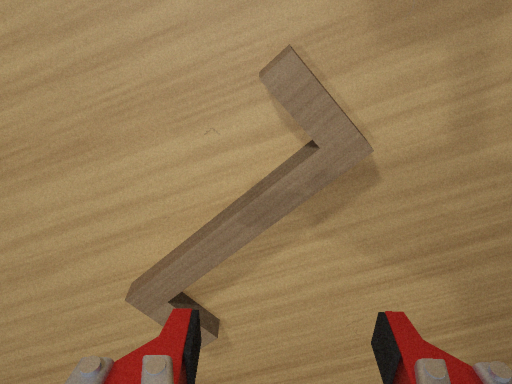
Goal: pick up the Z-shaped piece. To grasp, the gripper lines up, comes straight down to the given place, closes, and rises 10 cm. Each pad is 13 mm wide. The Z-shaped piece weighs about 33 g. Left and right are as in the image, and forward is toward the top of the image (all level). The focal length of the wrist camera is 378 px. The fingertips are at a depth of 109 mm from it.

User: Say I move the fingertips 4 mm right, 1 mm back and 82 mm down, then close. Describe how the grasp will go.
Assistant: It's held firmly, and lifts cleanly.

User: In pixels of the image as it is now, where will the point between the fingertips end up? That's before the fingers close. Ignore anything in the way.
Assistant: (284, 189)
